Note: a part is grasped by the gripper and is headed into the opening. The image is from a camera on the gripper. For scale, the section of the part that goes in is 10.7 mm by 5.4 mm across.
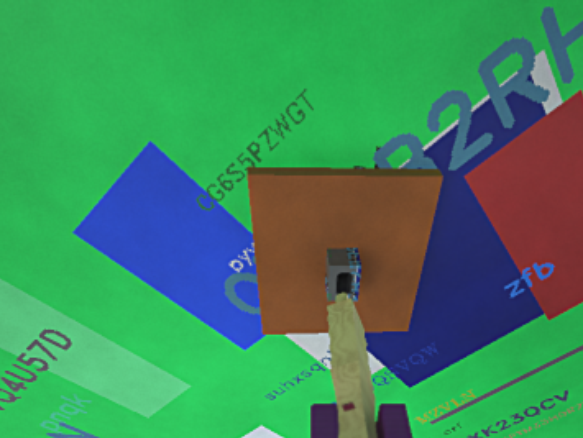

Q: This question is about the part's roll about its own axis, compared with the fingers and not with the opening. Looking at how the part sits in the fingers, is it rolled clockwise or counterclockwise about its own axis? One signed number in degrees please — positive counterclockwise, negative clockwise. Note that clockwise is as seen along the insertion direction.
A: 23

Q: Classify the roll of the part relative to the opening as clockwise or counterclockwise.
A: Counterclockwise

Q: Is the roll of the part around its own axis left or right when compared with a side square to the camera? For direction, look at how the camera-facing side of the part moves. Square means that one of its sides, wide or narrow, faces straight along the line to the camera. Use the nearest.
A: Left

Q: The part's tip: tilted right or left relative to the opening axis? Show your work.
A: Tip at [344, 302]
50 mm back along its center line: [352, 377]
If it were straight, that would be at [358, 383]
The difference has a component of 4.1 px left
At about 2.6 px/mm, that's 4.1 / 2.6 = 1.6 mm
Its back end leans asin(1.6 / 50) = 2° that way, so its tip points right
Final answer: Right

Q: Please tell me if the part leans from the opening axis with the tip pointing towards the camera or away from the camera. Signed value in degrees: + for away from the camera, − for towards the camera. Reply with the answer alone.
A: 4

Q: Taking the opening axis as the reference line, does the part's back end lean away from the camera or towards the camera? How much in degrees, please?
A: 4° towards

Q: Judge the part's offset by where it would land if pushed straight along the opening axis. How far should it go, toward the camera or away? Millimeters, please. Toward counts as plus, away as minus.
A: -1.8 mm

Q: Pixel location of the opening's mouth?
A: [344, 284]

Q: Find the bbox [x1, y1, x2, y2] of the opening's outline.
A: [336, 273, 352, 294]

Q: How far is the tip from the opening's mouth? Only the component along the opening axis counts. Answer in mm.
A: 15.8 mm

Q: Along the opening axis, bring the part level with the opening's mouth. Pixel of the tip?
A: [340, 281]

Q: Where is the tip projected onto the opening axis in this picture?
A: [347, 304]
